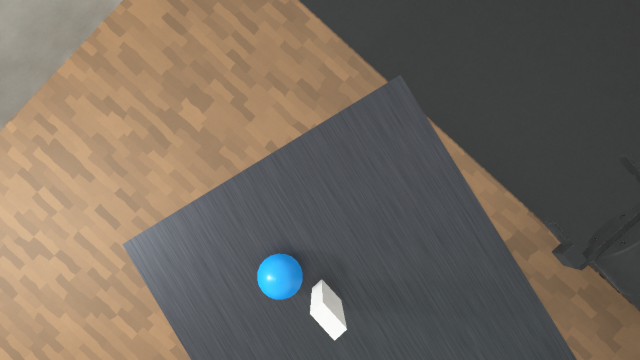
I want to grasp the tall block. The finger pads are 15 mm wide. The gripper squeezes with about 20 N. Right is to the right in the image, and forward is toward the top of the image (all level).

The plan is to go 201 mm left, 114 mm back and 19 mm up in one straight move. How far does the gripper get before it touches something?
All the way
